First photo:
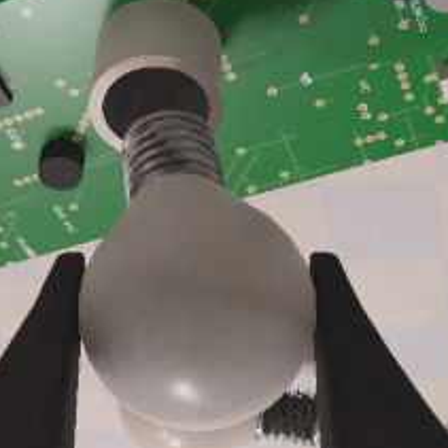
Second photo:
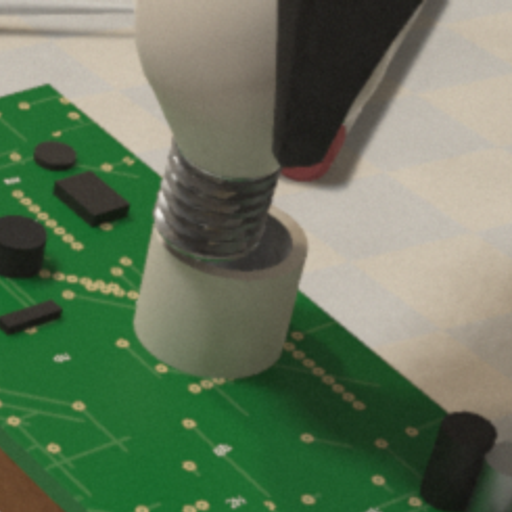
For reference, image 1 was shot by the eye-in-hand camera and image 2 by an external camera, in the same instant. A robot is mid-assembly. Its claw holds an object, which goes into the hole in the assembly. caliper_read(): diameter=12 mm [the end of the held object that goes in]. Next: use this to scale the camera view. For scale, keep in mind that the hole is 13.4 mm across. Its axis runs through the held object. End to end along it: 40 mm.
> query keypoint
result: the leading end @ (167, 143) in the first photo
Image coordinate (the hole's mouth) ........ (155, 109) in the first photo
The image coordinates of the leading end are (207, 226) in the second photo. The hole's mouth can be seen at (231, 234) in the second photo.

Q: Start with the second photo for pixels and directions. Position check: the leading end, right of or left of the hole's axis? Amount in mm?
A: 3 mm left
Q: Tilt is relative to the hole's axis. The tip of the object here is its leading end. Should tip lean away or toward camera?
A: toward
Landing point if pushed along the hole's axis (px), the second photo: (203, 243)
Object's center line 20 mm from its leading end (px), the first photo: (188, 262)
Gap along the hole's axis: 2 mm
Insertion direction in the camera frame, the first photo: [0.00, -0.74, 0.67]
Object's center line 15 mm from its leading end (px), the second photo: (238, 115)
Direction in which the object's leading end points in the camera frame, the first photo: [-0.14, -0.75, 0.65]
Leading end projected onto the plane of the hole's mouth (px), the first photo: (167, 132)
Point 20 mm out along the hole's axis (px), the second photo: (269, 71)
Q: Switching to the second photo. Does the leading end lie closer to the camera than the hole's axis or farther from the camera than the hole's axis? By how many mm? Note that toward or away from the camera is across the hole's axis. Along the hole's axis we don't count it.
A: 3 mm closer
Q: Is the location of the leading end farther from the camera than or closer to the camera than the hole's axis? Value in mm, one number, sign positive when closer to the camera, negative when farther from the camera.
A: 3
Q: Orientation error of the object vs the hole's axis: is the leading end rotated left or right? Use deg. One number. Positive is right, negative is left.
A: -2
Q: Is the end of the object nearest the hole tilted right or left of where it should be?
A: left
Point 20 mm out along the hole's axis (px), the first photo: (150, 224)
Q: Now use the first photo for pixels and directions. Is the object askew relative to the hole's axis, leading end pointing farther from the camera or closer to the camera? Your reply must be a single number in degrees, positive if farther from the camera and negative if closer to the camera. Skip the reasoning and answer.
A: -1
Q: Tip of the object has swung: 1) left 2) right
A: 1
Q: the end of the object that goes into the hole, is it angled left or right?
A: left
